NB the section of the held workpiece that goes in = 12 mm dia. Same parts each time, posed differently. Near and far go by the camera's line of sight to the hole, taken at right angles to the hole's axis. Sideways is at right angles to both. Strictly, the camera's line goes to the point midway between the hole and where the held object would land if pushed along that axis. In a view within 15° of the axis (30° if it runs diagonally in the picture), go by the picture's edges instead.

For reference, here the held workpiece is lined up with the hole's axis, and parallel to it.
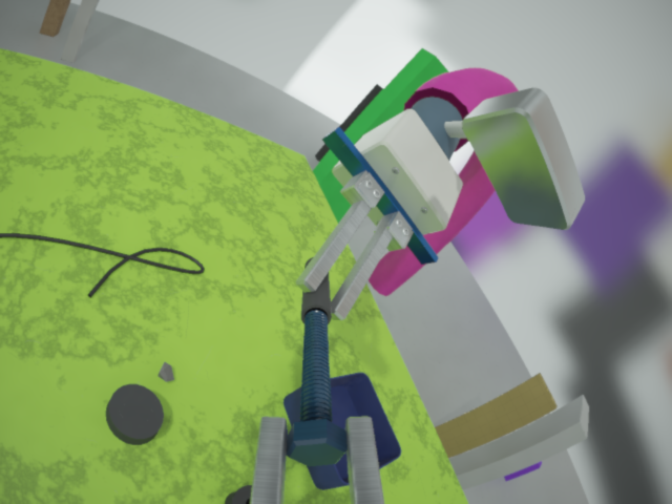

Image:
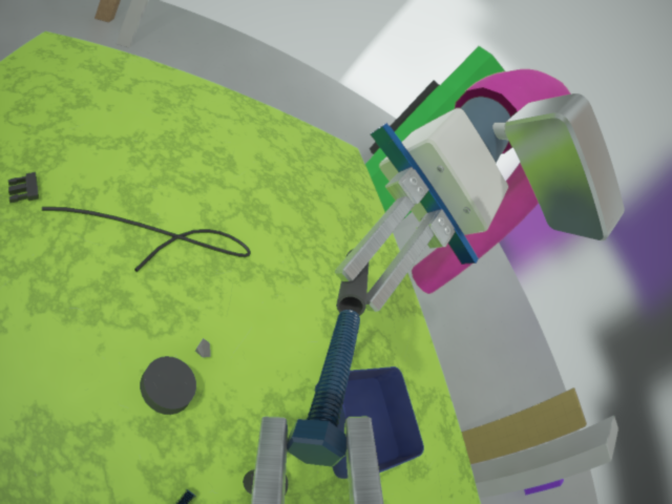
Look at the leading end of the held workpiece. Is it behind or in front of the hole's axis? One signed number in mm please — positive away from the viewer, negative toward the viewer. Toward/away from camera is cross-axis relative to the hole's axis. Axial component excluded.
0.0

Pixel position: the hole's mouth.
(350, 306)

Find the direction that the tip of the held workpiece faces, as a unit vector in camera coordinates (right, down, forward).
[0.18, -0.44, 0.88]

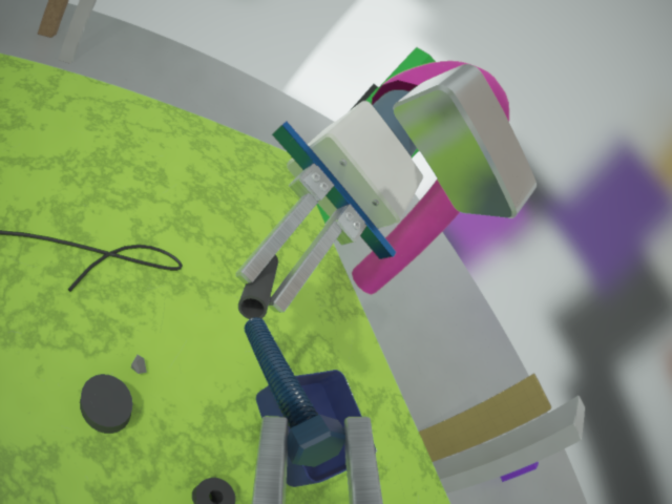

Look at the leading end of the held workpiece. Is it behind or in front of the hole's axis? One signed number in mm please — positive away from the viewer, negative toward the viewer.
2.9

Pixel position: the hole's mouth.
(252, 308)

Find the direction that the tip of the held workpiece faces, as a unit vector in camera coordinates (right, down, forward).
[-0.47, -0.38, 0.80]

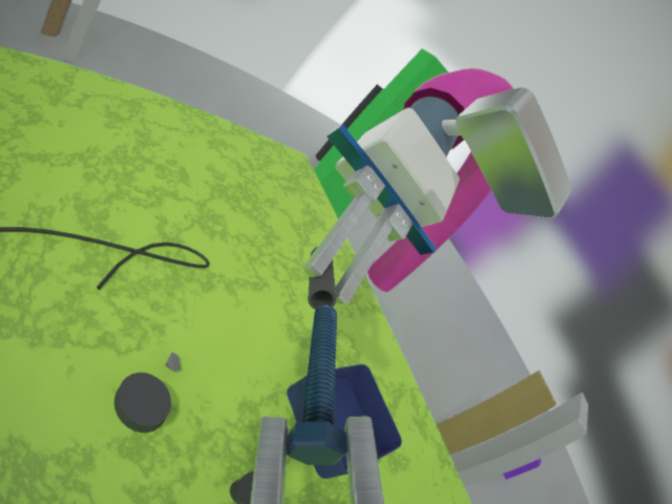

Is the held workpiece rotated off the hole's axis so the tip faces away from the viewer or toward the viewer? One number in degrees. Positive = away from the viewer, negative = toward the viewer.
-3

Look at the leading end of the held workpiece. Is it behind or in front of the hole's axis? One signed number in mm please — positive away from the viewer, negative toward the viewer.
-2.7

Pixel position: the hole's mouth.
(322, 299)

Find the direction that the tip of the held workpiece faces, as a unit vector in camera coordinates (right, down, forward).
[0.02, -0.48, 0.88]

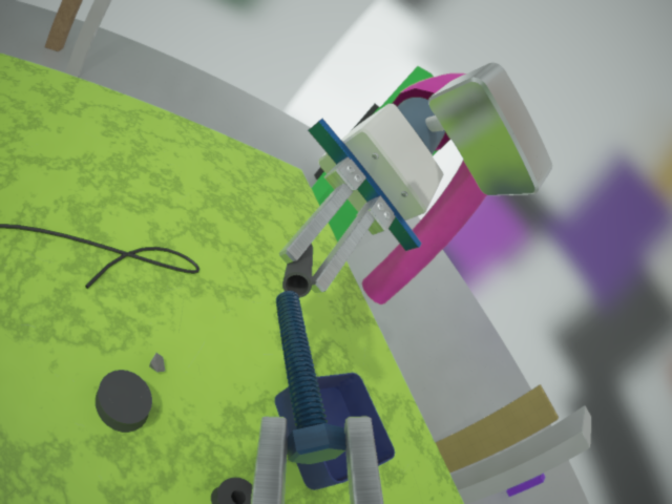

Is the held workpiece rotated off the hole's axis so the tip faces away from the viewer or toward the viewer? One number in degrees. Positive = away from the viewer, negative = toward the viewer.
-15

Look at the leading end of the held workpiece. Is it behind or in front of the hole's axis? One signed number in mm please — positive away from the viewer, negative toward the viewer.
-1.7

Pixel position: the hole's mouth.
(296, 285)

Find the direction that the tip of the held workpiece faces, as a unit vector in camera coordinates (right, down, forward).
[-0.23, -0.61, 0.76]

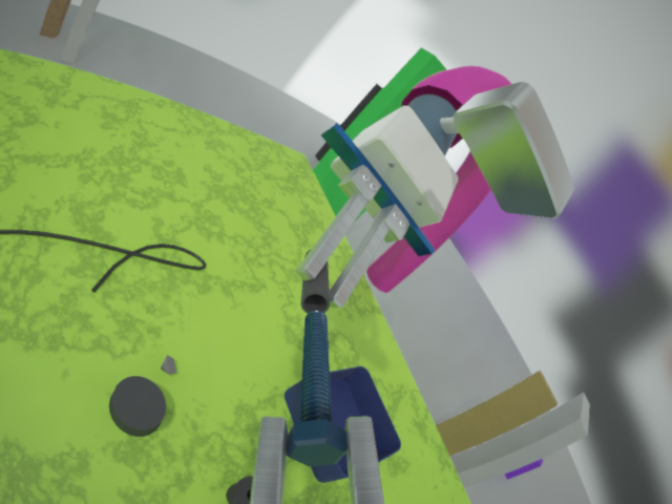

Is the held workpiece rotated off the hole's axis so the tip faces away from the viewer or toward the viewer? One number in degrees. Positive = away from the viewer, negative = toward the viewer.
0

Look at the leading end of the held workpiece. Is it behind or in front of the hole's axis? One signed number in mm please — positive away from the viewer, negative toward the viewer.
2.2

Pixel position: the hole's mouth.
(315, 303)

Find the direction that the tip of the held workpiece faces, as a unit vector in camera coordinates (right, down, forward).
[-0.05, -0.43, 0.90]

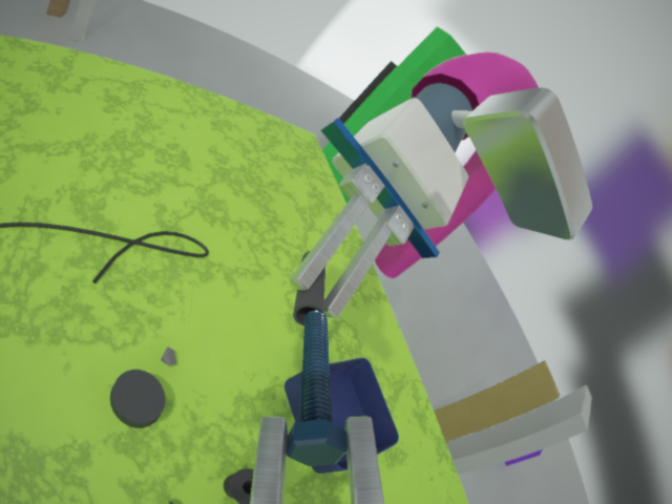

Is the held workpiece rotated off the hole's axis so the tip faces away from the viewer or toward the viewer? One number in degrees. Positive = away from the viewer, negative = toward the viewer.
5

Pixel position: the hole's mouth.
(308, 316)

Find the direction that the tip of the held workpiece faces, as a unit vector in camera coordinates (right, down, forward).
[-0.05, -0.43, 0.90]

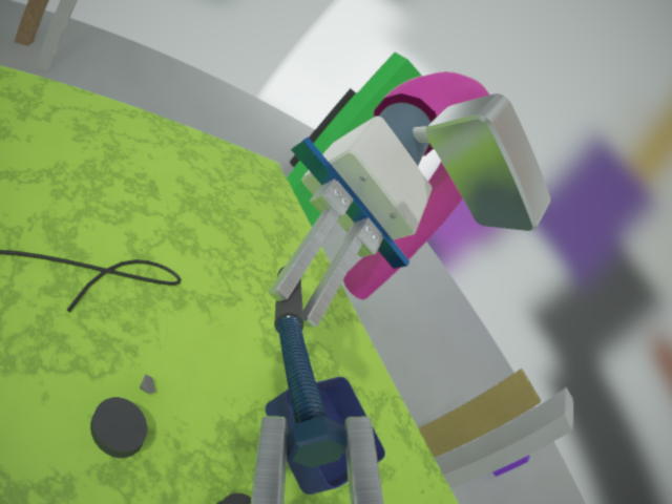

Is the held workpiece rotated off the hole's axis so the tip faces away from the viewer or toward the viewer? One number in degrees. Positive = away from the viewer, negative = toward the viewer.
2

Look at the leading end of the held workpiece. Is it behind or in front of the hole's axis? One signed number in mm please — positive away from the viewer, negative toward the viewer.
-3.0

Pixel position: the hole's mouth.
(289, 325)

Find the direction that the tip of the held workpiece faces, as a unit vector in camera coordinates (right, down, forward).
[-0.24, -0.39, 0.89]
